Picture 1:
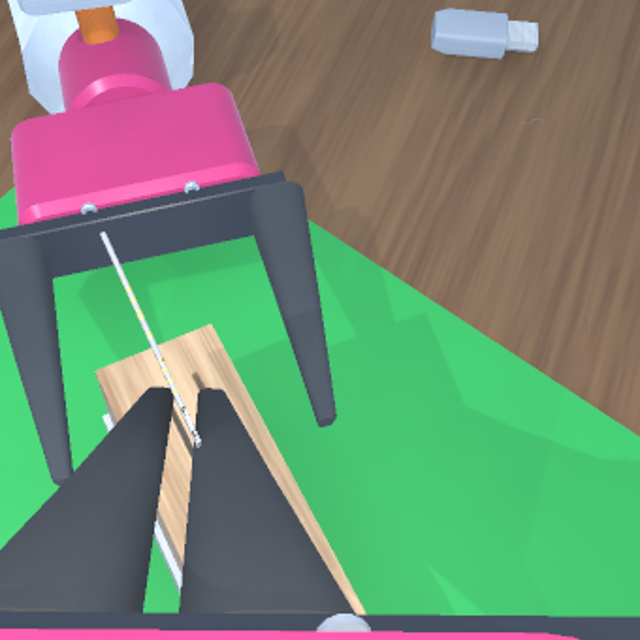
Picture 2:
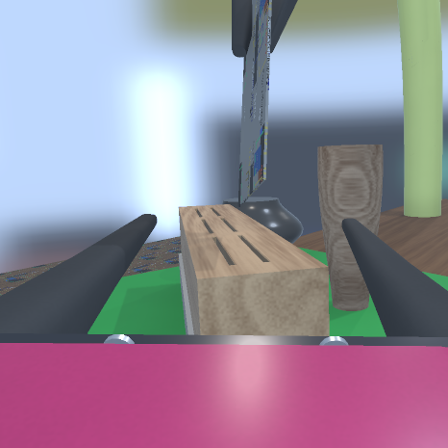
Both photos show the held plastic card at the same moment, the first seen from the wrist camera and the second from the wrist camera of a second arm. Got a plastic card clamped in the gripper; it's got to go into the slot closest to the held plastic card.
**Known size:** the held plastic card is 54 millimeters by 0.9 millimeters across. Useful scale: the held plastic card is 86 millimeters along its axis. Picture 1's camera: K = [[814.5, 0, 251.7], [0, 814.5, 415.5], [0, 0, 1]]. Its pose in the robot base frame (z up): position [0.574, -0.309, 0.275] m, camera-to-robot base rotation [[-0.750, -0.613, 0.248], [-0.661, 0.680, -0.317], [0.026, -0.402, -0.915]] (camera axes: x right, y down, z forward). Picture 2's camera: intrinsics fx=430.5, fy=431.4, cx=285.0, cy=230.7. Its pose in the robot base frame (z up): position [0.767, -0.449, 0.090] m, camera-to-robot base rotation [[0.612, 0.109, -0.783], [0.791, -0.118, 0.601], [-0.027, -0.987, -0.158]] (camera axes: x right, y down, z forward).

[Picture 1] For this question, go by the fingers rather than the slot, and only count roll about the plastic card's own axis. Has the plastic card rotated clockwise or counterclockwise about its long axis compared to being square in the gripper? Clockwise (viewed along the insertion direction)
counterclockwise

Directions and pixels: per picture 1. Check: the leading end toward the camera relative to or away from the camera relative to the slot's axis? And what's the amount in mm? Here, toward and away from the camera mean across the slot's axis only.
away, 0.1 mm

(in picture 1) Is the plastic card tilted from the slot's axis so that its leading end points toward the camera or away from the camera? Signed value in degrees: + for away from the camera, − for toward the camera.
15.7

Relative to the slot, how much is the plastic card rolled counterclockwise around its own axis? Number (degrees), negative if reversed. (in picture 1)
-0.7

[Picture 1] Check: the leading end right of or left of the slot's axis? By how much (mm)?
left, 0.3 mm

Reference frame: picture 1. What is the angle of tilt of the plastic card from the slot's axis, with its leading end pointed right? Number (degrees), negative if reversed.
1.9

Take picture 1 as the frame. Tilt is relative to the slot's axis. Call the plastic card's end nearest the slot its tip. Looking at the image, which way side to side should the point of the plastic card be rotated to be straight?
Left

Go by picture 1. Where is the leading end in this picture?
(195, 441)

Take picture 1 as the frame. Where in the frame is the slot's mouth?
(199, 466)

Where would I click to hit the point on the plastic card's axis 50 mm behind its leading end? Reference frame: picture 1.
(184, 414)

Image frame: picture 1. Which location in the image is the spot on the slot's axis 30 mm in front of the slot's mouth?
(195, 424)

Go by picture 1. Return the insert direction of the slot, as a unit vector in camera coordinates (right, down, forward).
[-0.03, 0.40, 0.92]

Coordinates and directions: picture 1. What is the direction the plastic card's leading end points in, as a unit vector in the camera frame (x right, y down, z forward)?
[-0.02, 0.14, 0.99]

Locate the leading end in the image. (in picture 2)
(249, 195)

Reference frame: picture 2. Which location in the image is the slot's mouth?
(250, 246)

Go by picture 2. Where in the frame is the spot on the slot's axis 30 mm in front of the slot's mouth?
(247, 164)

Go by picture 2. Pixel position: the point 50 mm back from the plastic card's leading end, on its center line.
(254, 66)

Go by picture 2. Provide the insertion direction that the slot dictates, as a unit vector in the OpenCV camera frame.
[0.03, 0.99, 0.16]

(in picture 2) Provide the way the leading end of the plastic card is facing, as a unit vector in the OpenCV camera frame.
[-0.03, 0.99, -0.11]

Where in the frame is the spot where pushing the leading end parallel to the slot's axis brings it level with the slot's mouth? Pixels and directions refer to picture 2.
(251, 246)

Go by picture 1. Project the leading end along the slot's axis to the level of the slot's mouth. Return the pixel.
(198, 465)

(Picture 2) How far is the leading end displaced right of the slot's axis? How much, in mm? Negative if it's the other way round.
0.3
